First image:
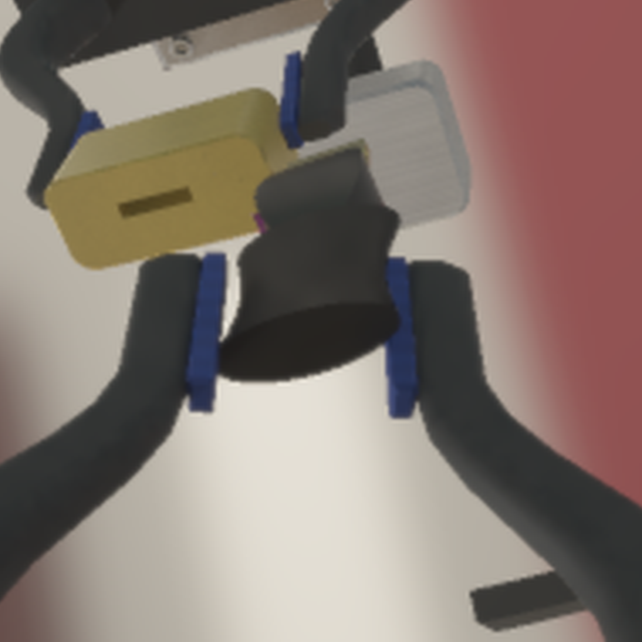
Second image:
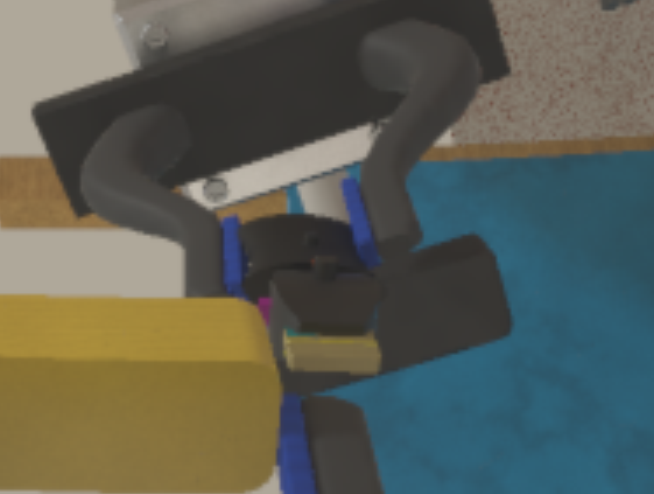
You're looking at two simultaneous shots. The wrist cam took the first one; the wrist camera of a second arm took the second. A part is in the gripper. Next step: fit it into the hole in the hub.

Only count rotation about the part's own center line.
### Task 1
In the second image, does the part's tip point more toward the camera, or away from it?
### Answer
toward
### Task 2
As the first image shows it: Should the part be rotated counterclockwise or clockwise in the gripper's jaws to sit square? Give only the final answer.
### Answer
clockwise
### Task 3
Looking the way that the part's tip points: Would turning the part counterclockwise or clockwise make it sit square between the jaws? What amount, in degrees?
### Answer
clockwise, 24 degrees
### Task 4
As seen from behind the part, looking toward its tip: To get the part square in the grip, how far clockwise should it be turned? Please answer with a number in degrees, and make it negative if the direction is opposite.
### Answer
24
